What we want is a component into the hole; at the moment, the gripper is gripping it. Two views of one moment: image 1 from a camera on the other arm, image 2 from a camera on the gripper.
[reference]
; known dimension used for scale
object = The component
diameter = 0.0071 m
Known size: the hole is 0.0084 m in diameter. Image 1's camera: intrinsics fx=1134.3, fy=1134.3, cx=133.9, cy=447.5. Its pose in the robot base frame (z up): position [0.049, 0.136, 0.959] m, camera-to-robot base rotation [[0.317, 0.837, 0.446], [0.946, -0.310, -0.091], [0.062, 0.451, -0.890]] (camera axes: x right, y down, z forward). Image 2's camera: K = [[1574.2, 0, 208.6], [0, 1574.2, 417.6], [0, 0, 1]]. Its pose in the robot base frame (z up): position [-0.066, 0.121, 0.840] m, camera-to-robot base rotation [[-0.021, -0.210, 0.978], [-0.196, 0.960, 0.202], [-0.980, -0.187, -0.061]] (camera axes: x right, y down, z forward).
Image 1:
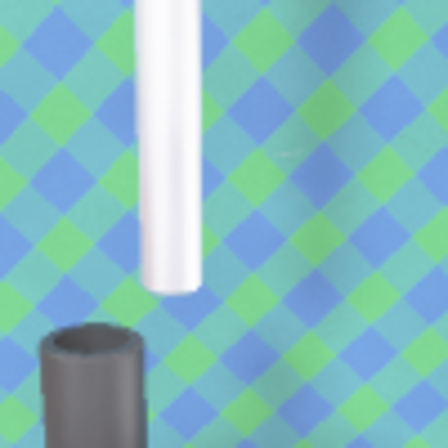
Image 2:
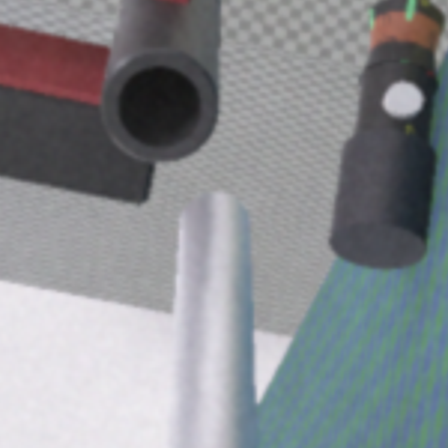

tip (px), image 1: (172, 289)
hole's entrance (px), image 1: (91, 339)
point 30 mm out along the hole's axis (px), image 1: (78, 55)
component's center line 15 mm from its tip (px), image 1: (170, 158)
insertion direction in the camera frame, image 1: [0.03, 0.90, 0.43]
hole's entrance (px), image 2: (159, 107)
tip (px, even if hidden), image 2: (215, 222)
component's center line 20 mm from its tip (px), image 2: (214, 306)
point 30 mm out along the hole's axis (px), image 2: (146, 221)
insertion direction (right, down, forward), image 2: [0.01, -0.49, 0.87]
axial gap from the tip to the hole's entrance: 2.9 mm
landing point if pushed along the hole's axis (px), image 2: (215, 211)
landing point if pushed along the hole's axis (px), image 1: (172, 313)

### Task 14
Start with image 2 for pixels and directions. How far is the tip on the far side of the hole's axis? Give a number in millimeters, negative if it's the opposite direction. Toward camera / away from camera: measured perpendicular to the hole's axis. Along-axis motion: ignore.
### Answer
10.6

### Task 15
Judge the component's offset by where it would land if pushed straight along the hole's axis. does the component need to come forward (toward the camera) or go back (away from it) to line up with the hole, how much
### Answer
forward, 10.6 mm

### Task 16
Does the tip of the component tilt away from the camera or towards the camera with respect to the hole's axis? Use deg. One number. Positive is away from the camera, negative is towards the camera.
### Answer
0
